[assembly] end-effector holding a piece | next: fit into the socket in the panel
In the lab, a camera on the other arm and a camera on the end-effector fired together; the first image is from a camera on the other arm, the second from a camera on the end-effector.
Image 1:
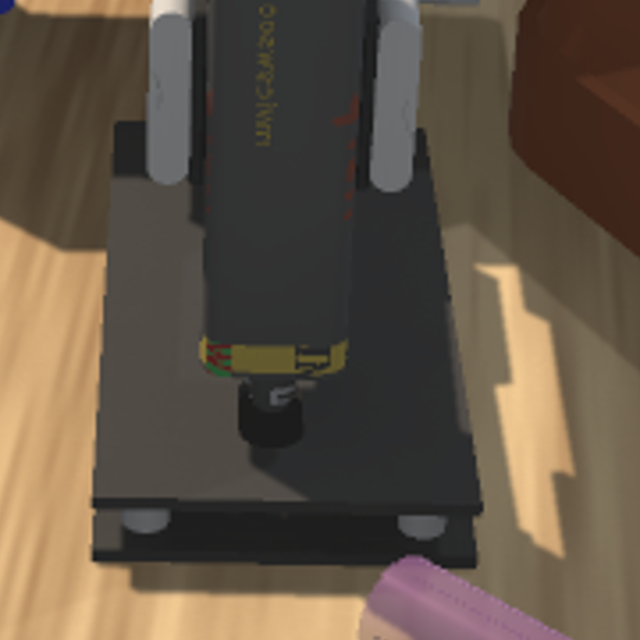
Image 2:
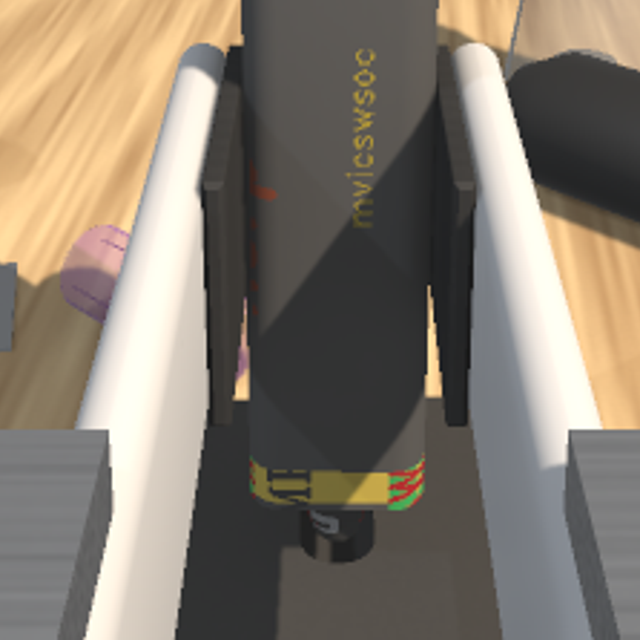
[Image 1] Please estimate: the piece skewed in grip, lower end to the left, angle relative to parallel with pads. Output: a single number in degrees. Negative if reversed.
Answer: 0
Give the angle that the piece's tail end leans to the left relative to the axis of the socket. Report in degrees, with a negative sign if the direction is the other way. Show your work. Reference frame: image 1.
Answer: Lower end at (270, 388)
30 mm back along its center line: (280, 141)
If it were straight, that would be at (282, 142)
The difference has a component of 1.7 px to the left
At about 9.8 px/mm, that's 1.7 / 9.8 = 0.2 mm
Its tail end leans asin(0.2 / 30) = 0° that way
So: 0
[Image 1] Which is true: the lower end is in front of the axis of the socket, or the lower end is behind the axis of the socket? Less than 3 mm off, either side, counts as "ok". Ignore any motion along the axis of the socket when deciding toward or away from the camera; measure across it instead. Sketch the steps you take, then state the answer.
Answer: Image 1: lower end at (270, 388), socket at (270, 411)
Image 2: lower end at (336, 504), socket at (336, 508)
Let g be the gap along the axis, d the offset away from image 1's camera, and s the offset to the right in image 1
s ≈ 0.0 mm
In image 1 it looks 2.4 mm out along the axis: 0.83 g + 0.55 d = 2.4
In image 2 it looks 0.3 mm out along the axis: 0.76 g - 0.65 d + 0.02 s = 0.3
Solving: g = 1.8 mm, d = 1.6 mm
So: ok
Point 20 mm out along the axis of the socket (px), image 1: (277, 250)
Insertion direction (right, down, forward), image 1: [-0.02, 0.86, 0.51]
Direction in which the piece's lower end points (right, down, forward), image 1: [-0.02, 0.86, 0.51]
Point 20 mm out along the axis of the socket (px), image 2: (336, 324)
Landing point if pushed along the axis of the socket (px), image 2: (336, 520)
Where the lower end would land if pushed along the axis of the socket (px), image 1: (270, 402)
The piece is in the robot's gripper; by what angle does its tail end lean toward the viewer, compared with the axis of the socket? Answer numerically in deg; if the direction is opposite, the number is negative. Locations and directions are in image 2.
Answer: 0
